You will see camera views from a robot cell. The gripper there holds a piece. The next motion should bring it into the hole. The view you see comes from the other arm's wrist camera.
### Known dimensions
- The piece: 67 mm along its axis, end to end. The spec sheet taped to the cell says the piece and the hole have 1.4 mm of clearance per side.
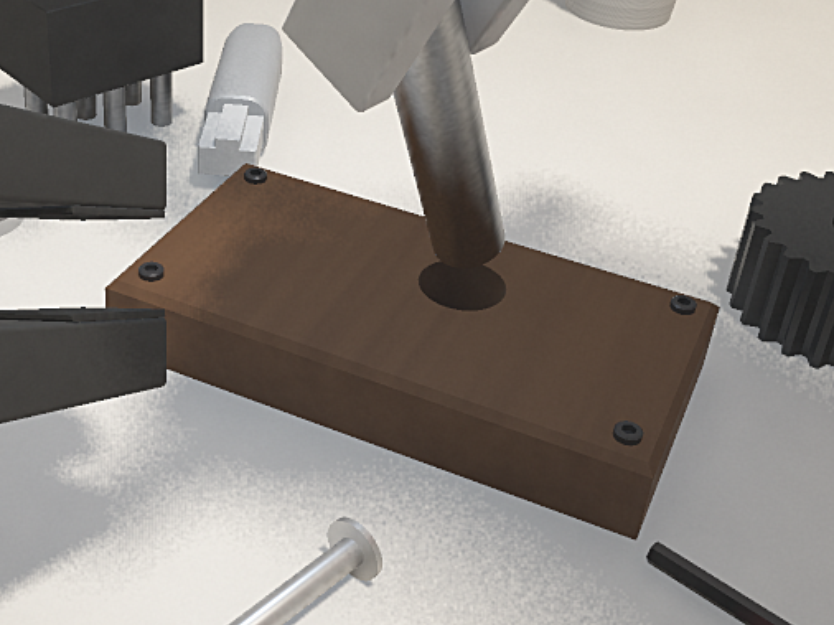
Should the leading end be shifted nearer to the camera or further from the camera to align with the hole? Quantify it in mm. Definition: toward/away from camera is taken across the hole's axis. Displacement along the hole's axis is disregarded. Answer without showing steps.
0.0 mm
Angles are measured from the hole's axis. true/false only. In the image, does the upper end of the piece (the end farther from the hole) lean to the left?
true
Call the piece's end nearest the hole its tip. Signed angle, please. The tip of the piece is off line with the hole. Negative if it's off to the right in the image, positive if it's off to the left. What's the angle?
-14°
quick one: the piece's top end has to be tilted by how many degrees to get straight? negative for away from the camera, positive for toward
-17°
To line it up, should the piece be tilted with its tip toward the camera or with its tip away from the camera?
Tilt it 17° with its tip toward the camera.
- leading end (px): (468, 240)
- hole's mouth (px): (462, 284)
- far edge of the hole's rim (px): (465, 260)
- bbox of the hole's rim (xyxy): [418, 259, 506, 310]
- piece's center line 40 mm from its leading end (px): (427, 55)
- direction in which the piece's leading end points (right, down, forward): [0.22, 0.64, 0.73]
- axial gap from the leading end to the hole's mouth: 8.9 mm
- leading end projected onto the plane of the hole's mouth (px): (462, 284)
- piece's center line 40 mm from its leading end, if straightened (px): (501, 13)
